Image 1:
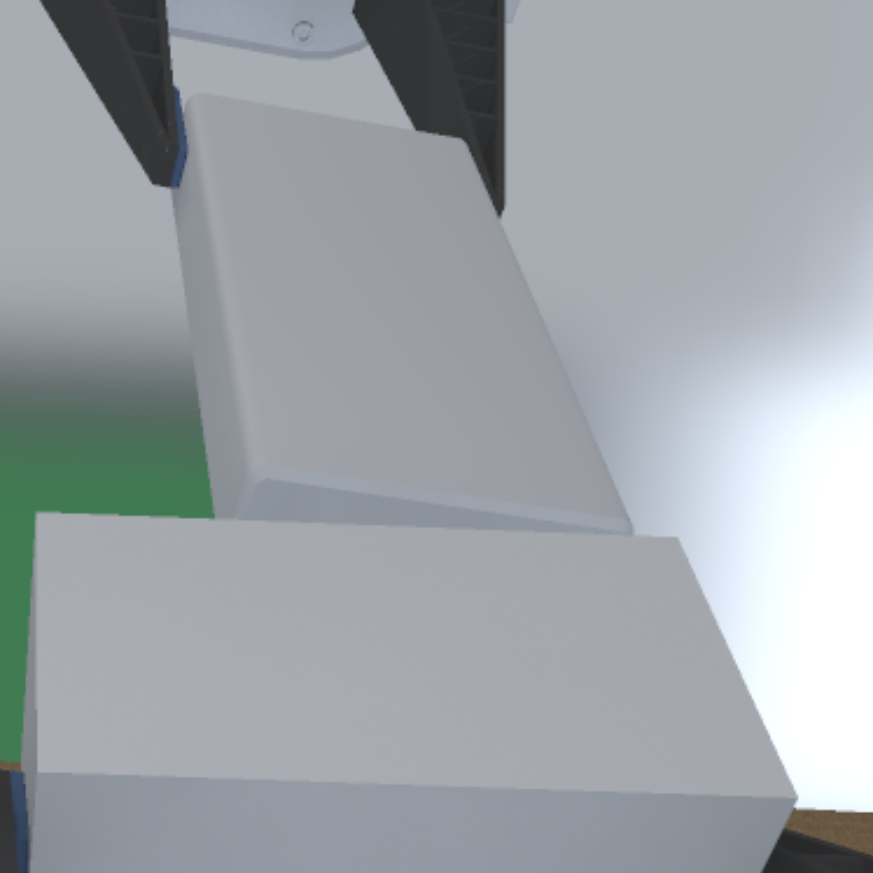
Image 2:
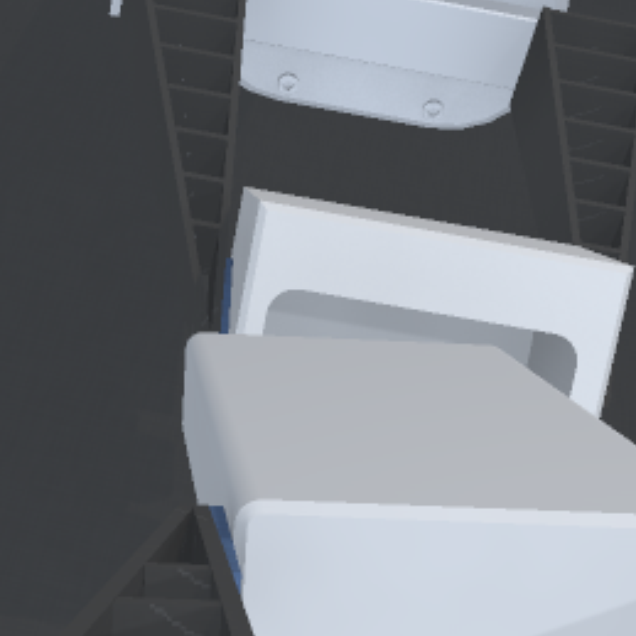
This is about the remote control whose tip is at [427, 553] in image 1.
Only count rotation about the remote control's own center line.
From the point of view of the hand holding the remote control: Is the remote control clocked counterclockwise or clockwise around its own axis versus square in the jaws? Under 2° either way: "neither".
neither
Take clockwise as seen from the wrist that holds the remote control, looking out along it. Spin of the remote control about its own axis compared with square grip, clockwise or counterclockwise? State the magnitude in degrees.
0.0°
